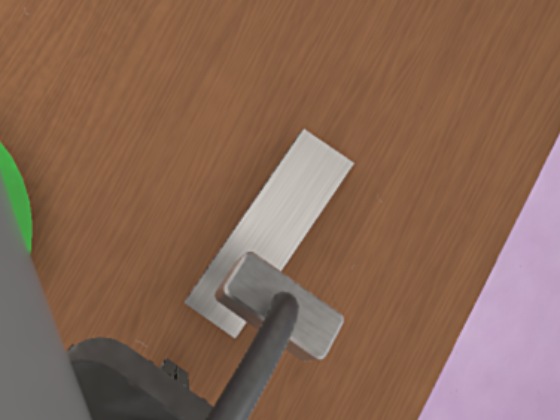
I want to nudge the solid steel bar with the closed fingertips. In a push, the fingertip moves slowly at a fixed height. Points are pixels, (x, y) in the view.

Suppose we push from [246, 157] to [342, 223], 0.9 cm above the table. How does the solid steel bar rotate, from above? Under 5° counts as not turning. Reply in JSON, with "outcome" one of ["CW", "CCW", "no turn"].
{"outcome": "CW"}
